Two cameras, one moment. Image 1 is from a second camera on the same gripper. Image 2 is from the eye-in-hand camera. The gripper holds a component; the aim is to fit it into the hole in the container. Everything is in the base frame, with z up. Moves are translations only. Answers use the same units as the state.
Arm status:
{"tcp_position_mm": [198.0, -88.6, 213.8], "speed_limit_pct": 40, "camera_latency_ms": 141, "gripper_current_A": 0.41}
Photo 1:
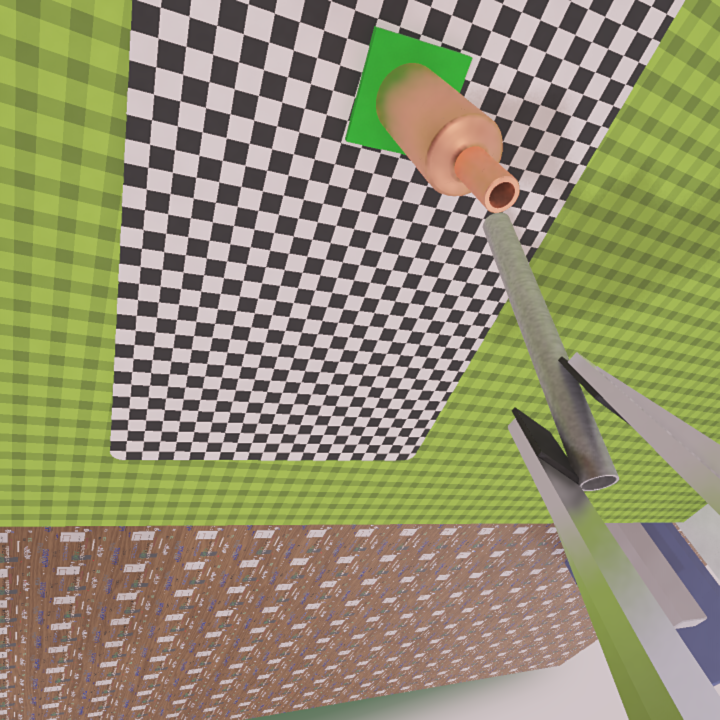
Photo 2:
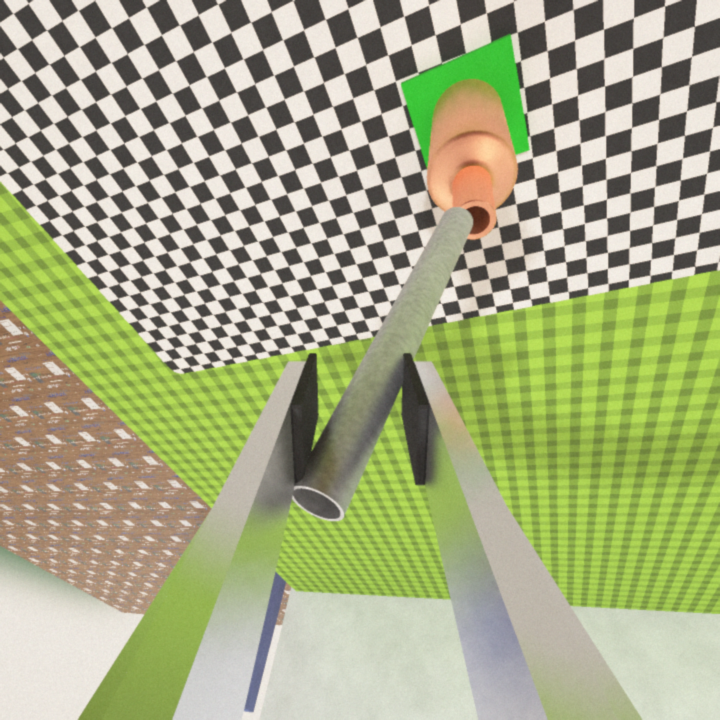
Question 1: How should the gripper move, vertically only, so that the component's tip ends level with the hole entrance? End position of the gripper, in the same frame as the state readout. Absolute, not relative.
[198.0, -88.6, 192.9]
